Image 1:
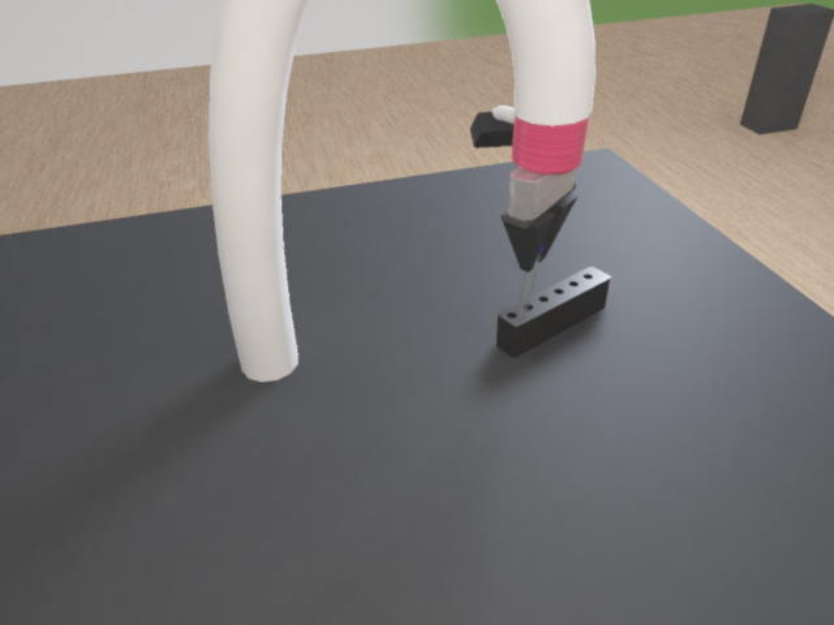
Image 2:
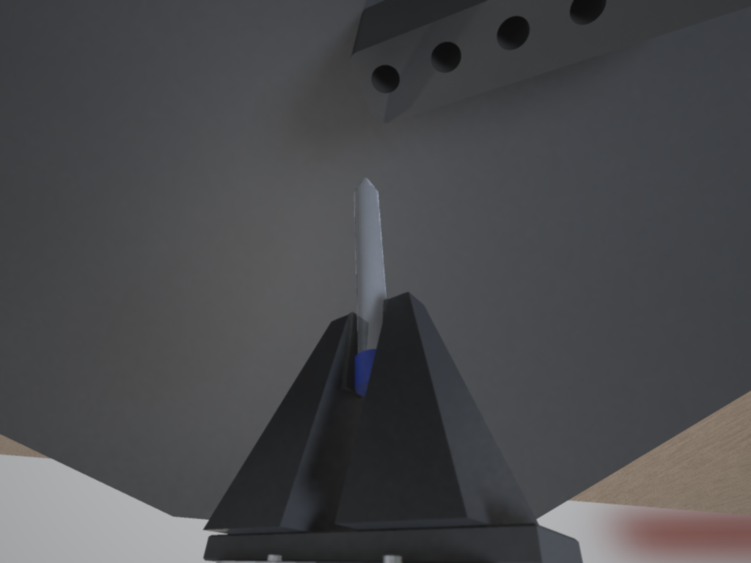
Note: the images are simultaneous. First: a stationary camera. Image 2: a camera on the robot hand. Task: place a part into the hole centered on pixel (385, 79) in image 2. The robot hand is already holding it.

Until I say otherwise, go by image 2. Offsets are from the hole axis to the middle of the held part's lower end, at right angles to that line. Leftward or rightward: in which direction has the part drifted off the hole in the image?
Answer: Leftward
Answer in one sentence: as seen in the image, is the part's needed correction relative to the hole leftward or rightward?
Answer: Its needed correction is rightward.
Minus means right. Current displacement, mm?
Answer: 3 mm
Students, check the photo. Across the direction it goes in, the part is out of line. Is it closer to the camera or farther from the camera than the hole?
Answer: Farther
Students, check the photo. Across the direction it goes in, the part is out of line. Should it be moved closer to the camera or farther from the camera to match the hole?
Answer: Closer
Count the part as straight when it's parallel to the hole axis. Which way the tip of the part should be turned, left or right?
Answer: It should be turned to the right.
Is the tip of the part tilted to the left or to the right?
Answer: The tip is tilted to the left.
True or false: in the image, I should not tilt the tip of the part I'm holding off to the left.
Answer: True
